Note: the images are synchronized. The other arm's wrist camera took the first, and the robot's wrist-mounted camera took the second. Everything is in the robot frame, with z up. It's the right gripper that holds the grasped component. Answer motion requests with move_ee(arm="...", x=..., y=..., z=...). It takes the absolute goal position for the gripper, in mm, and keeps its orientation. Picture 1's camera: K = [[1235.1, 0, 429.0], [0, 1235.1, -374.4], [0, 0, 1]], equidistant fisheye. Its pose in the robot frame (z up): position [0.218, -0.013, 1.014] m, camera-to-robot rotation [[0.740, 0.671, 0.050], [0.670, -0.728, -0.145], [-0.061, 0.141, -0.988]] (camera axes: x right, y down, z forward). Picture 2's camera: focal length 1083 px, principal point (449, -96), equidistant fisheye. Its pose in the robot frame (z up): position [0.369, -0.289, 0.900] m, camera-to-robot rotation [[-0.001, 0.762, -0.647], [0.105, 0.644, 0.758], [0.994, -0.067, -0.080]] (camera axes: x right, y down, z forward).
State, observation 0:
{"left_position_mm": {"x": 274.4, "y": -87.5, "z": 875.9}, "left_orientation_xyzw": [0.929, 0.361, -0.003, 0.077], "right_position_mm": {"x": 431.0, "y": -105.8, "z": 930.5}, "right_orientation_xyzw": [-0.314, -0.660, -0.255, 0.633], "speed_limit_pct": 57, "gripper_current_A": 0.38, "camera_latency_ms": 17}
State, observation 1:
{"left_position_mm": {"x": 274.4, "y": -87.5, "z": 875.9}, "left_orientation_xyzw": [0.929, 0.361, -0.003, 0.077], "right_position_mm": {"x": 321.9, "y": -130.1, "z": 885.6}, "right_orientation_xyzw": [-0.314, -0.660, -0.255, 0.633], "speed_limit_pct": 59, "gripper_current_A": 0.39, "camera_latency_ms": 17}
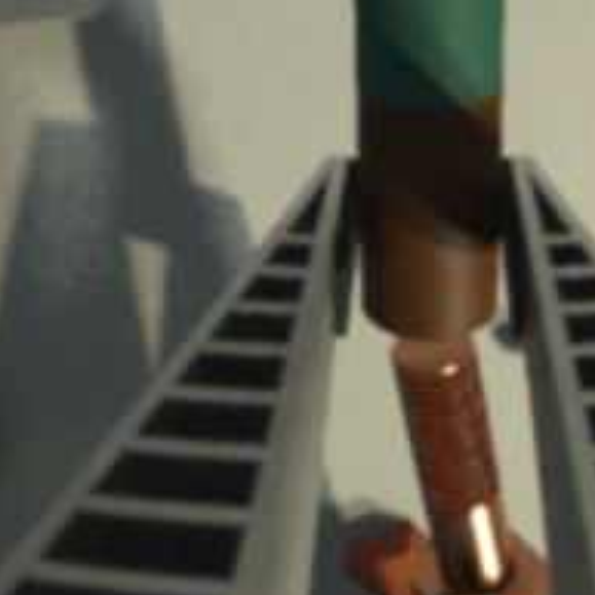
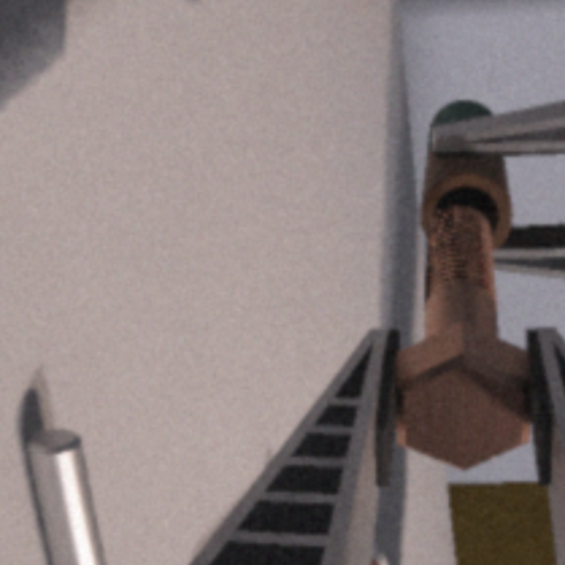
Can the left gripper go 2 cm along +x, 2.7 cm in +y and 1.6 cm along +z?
move_ee(arm="left", x=294.4, y=-60.5, z=891.9)

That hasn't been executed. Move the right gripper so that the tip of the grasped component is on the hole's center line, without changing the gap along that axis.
move_ee(arm="right", x=321.7, y=-130.2, z=887.1)
